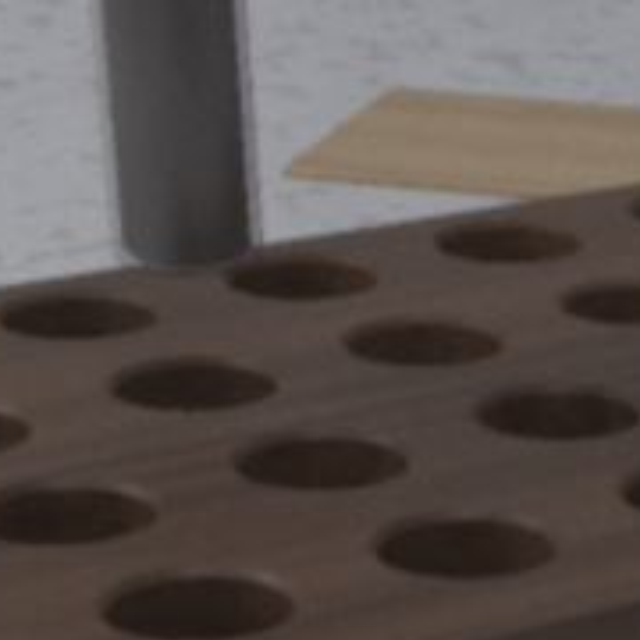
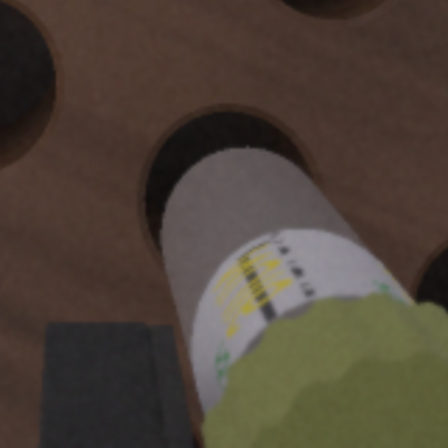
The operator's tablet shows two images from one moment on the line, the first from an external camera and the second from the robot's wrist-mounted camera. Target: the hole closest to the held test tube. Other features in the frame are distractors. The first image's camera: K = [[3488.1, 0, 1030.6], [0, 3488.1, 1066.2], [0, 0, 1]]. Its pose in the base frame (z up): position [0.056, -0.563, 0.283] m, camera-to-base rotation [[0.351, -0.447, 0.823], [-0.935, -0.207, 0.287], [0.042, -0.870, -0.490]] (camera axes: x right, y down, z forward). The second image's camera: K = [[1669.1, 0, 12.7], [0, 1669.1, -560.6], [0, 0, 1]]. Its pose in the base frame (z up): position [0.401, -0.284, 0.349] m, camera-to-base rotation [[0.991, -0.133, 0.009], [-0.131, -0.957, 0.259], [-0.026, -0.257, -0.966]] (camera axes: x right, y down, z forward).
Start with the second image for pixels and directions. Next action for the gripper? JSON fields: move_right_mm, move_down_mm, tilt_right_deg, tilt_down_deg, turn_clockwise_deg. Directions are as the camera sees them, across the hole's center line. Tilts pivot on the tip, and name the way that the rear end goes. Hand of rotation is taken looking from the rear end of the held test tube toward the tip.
{"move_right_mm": 0.1, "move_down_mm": -0.6, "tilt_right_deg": 0, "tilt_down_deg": 0, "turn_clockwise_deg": 0}
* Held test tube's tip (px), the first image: [188, 257]
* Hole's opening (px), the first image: [195, 382]
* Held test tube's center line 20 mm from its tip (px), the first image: [175, 92]
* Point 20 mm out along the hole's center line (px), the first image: [182, 224]
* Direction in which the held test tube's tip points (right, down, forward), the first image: [-0.04, 0.87, 0.49]
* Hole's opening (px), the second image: [231, 204]
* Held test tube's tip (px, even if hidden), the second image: [246, 238]
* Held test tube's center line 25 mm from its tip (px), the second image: [275, 293]
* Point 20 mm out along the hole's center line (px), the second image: [251, 240]
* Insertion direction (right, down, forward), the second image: [0.03, 0.26, 0.97]
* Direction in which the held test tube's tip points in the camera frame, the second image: [0.03, 0.26, 0.97]
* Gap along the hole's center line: 16.1 mm
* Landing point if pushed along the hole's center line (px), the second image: [231, 209]
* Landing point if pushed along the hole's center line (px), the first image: [198, 383]
